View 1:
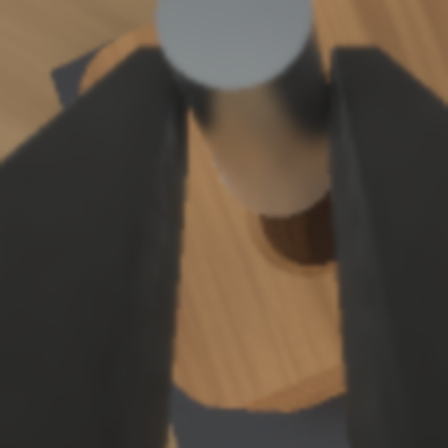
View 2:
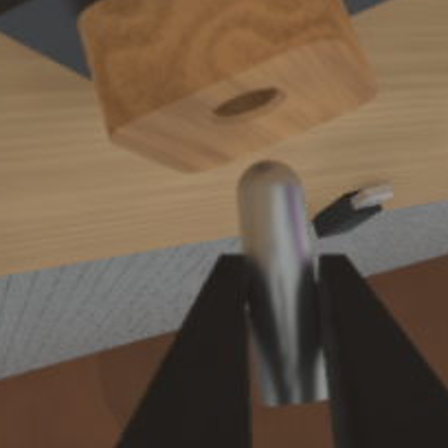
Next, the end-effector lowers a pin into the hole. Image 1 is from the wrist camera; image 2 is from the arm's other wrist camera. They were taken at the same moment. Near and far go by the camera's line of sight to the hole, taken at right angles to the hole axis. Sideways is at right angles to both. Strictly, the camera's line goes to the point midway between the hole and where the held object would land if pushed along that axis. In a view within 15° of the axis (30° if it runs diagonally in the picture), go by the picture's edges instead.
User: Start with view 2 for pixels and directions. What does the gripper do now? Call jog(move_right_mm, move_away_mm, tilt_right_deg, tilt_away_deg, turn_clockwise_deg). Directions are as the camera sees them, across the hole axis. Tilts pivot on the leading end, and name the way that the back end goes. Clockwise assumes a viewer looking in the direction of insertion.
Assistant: jog(0.1, -1.9, 12, -6, 0)
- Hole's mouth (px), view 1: [310, 207]
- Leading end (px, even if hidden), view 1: [283, 172]
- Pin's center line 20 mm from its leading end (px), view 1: [258, 93]
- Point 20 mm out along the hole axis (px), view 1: [245, 172]
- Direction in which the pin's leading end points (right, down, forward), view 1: [0.11, 0.32, 0.94]
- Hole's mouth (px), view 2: [247, 107]
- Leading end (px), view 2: [265, 160]
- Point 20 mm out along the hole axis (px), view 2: [289, 227]
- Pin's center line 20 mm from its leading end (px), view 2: [281, 292]
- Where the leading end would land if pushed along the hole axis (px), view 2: [248, 111]
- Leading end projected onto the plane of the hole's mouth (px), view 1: [309, 187]
